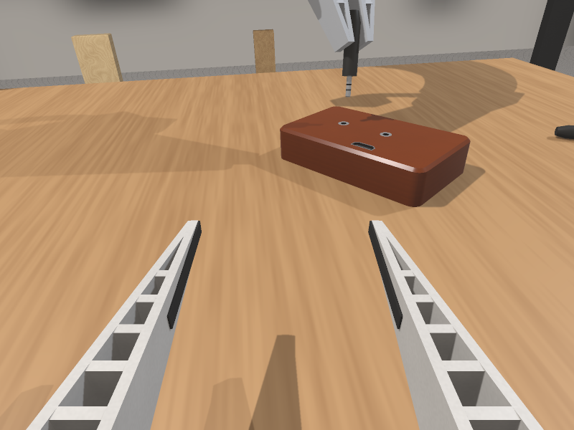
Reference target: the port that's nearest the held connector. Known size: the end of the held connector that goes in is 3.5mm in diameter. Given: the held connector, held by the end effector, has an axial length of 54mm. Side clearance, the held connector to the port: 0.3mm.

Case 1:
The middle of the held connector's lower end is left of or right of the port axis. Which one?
right

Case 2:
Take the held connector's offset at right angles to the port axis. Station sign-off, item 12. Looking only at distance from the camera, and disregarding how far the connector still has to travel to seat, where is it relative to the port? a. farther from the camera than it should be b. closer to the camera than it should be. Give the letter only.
a

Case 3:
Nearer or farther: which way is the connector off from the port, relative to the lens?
Farther

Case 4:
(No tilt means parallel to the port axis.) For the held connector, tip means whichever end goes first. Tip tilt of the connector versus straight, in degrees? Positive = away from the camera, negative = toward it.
-18°
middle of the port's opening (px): (343, 123)
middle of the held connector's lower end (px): (347, 97)
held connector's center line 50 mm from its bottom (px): (353, 18)
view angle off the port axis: 71°
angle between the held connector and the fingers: 19°
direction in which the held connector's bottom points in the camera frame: [-0.03, 0.97, 0.25]
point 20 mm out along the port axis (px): (344, 95)
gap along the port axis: 17 mm
